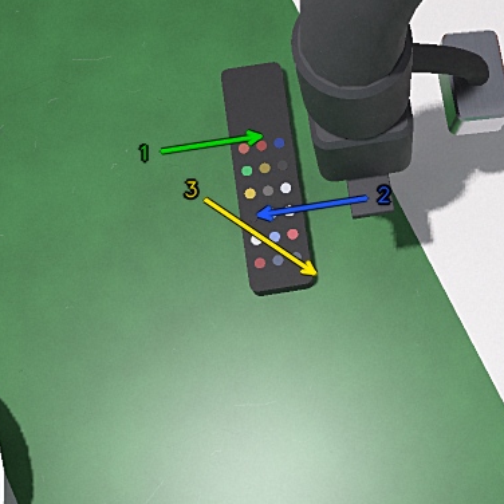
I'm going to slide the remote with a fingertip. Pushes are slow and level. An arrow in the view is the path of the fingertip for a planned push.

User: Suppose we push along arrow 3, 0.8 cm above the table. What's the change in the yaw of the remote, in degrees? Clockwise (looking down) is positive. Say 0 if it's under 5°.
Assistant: -25
